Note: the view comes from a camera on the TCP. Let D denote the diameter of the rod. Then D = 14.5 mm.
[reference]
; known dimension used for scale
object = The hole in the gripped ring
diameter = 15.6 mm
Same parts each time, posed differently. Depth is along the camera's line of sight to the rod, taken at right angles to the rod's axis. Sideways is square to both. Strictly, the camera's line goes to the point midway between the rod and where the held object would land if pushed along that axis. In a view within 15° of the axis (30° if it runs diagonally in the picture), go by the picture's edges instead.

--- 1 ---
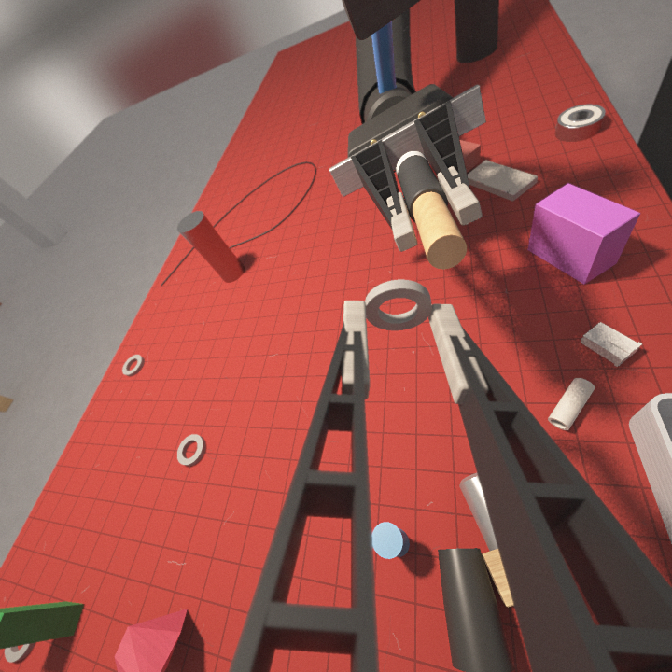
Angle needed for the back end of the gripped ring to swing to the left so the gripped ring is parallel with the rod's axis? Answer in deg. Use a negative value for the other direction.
-4
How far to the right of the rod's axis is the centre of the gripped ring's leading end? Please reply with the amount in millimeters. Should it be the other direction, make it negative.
-23
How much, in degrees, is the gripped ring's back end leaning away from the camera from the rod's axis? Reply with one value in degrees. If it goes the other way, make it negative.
11
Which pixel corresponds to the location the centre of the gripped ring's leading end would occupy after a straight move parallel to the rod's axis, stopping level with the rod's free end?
(395, 289)

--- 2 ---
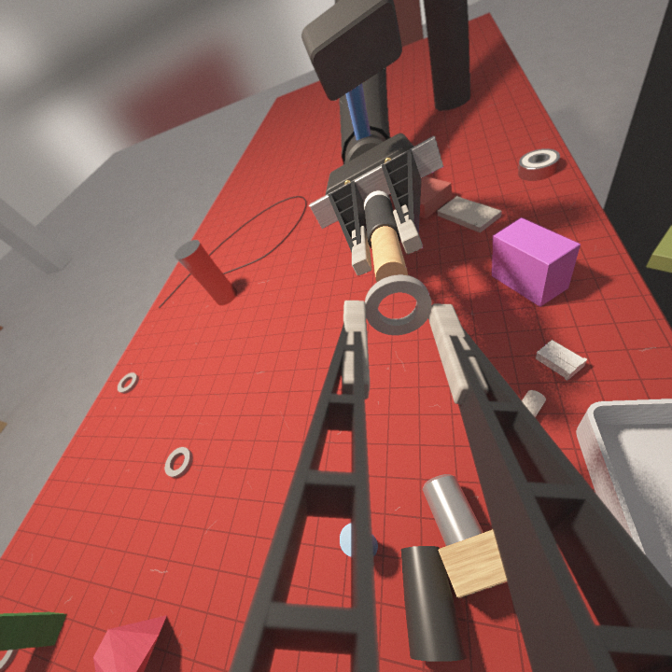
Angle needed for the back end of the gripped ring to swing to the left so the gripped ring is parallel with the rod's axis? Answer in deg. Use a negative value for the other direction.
0
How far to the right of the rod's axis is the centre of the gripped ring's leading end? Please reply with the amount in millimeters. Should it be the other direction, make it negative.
0
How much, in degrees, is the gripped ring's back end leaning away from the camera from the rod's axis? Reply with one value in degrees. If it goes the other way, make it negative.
0
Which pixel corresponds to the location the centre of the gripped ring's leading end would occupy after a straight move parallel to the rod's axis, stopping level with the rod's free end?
(391, 276)

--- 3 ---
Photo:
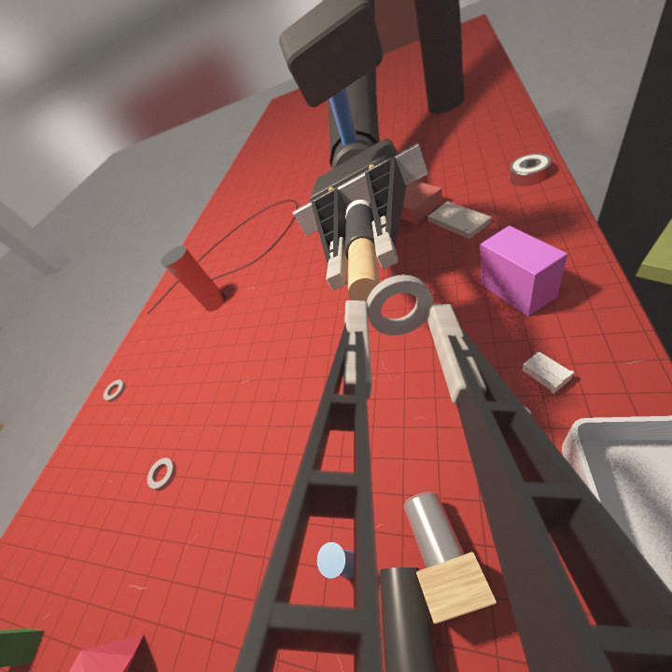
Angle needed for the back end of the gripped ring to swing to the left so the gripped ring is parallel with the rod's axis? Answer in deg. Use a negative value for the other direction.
8
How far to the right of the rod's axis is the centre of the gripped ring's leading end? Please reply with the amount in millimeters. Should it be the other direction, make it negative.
13
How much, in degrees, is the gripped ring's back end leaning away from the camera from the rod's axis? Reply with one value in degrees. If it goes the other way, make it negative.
2
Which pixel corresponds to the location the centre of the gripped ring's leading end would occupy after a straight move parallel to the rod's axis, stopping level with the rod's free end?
(394, 287)

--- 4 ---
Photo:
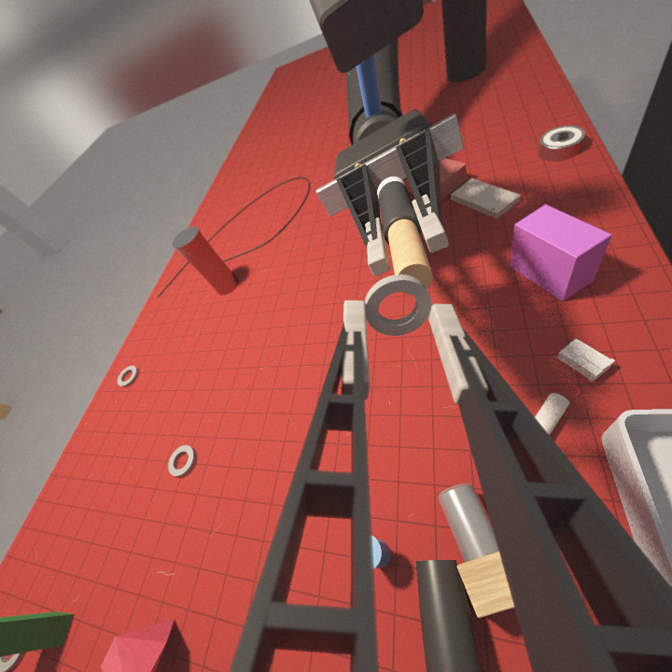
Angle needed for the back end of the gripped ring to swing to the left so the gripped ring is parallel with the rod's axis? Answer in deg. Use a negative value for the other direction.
5
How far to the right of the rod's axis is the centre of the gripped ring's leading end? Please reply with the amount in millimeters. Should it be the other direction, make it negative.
-9
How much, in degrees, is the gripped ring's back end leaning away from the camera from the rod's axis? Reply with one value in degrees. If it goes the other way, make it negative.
-4
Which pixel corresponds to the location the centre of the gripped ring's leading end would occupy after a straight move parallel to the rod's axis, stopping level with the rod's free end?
(394, 292)

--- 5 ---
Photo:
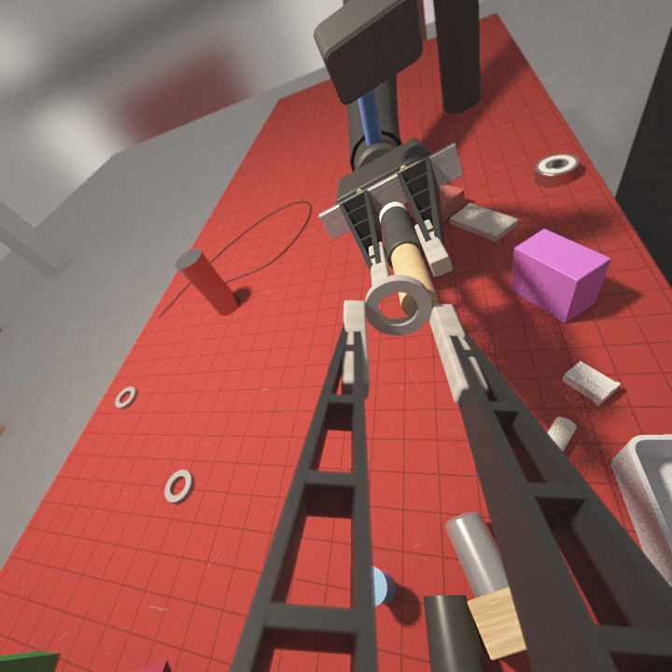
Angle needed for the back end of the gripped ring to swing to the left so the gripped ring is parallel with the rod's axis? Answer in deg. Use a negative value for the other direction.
-4
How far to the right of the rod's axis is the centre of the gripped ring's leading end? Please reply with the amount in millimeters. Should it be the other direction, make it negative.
-8
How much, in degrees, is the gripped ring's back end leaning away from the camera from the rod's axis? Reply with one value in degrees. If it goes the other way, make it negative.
-2
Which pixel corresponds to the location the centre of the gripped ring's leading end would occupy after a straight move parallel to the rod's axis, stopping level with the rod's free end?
(397, 301)

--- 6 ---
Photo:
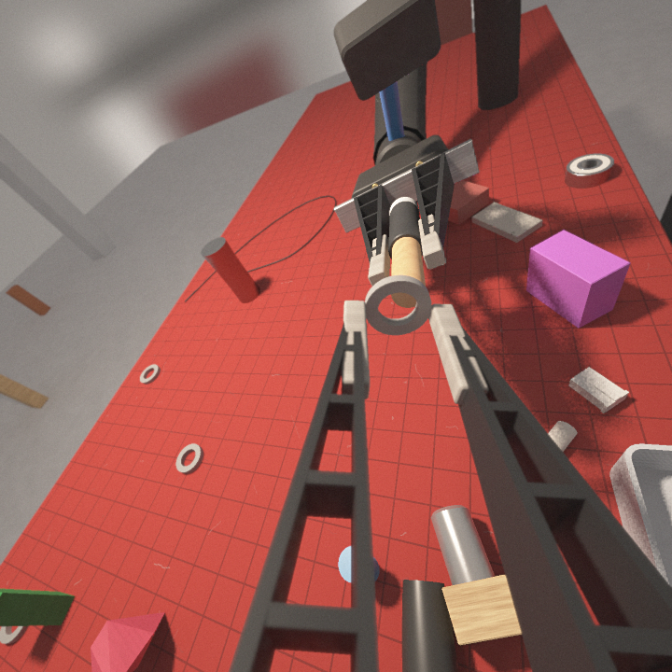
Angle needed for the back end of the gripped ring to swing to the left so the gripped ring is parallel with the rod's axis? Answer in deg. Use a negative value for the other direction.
6
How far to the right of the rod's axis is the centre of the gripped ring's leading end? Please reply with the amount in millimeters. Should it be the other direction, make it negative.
-5
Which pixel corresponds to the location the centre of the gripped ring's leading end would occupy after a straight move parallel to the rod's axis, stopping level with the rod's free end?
(396, 292)

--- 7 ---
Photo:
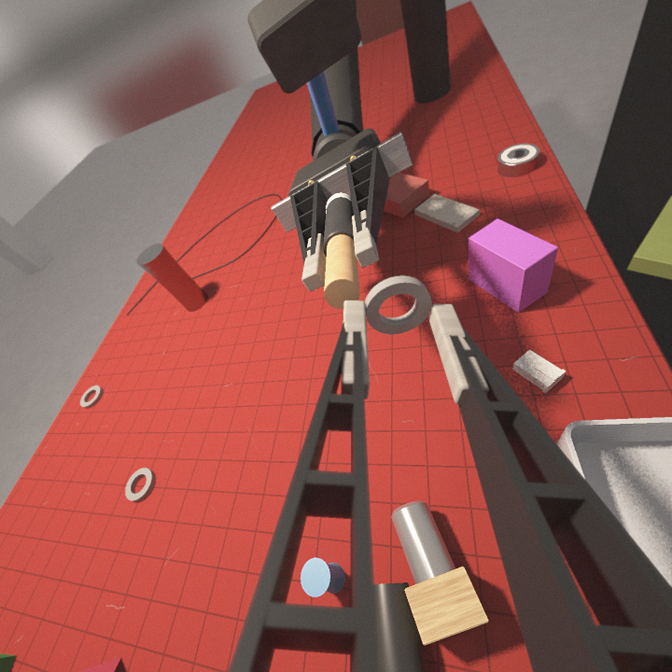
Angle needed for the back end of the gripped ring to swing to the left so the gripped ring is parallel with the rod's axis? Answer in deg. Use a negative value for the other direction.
5
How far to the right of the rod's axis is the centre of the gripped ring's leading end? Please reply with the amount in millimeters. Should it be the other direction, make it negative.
21
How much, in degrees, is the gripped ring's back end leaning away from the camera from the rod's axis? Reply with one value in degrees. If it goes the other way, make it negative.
4
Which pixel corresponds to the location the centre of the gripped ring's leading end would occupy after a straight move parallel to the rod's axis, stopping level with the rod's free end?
(395, 300)

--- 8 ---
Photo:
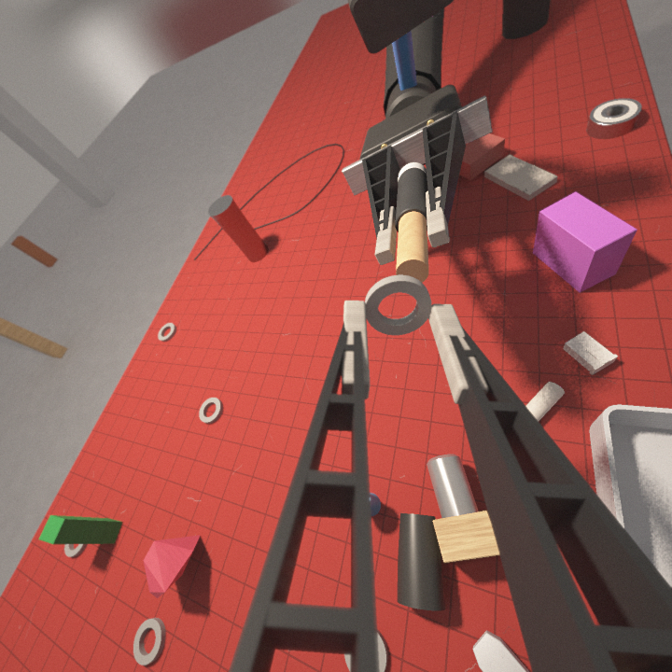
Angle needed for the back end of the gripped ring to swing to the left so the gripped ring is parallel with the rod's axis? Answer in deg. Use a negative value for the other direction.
8
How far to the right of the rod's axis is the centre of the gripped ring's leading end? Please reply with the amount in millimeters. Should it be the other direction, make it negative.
-6
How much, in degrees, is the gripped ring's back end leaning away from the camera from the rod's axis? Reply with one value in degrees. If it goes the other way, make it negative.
-8
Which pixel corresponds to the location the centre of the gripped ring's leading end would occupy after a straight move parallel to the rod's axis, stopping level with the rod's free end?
(398, 268)
